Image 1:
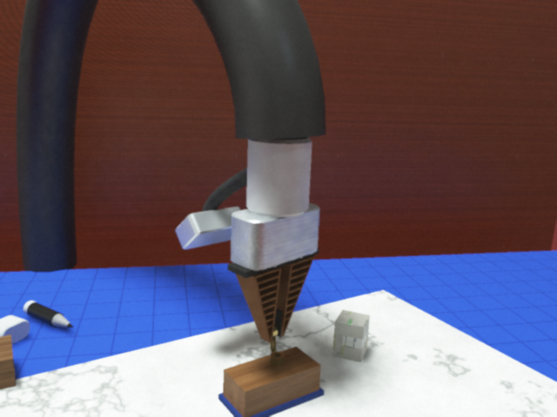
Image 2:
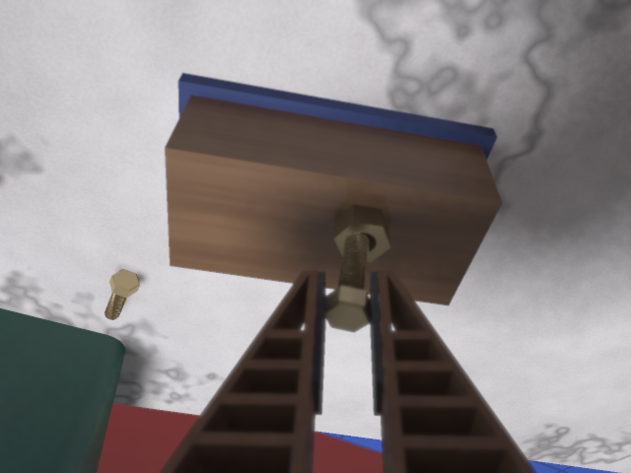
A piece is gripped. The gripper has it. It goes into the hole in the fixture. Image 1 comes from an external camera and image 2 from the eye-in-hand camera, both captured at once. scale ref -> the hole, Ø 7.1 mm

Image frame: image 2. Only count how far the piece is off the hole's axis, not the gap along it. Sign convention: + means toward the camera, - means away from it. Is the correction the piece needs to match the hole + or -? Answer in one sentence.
The correction is -.

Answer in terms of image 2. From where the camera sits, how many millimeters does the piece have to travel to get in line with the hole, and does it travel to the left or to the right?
1.4 mm, to the right

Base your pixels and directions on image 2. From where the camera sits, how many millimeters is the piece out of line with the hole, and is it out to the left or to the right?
1.4 mm, to the left

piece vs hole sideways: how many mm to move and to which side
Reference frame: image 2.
1.4 mm, right

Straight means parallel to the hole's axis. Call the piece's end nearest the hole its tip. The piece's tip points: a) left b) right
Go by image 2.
b

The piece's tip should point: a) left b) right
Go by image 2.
a
